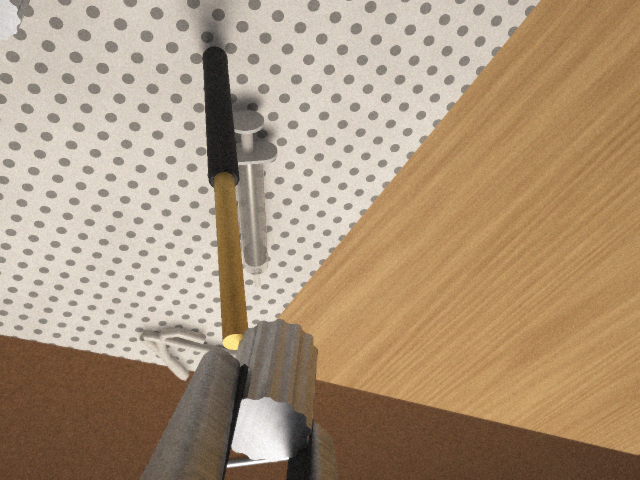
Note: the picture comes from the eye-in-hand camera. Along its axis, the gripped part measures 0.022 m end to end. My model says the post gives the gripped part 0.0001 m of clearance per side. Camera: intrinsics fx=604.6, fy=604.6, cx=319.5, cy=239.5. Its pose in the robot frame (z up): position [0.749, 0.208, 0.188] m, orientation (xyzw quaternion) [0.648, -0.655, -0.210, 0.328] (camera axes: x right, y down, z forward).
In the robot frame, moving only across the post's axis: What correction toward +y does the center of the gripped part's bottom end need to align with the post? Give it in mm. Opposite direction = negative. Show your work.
Move to the right ≈ -8.9 mm, along [0.04, -1.00, 0.00]
Move away from the viewer ≈ 1.2 mm, along [-1.00, -0.04, 0.00]
y: -8.9 × -1.0 + 1.2 × -0.04 = 8.9 mm
Answer: 8.9
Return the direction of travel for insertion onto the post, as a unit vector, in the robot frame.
[0.00, 0.00, -1.00]
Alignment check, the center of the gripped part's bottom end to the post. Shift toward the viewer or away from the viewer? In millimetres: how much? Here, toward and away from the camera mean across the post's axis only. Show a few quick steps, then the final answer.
Leading end at (278, 350), post at (236, 341)
Gap along the axis ≈ 4.4 mm
Pushed straight on, it lands at (276, 333)
Its miss has a component of 3.3 px toward the viewer
Scale that way ≈ 2.7 px/mm
Offset = 3.3 / 2.7 = 1.2 mm
Answer: 1.2 mm away
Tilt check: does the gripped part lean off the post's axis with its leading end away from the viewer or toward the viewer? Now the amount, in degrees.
14° away
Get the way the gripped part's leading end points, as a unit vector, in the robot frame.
[-0.24, -0.21, -0.95]
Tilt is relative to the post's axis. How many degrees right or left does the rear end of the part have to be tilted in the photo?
12° right.
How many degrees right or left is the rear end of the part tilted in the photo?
12° left.
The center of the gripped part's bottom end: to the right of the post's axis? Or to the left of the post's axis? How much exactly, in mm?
8.9 mm right
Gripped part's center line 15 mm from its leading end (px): (269, 402)
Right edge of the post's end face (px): (249, 340)
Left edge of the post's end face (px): (222, 343)
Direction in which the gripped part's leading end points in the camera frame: [0.05, -0.51, 0.86]
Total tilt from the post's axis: 19°
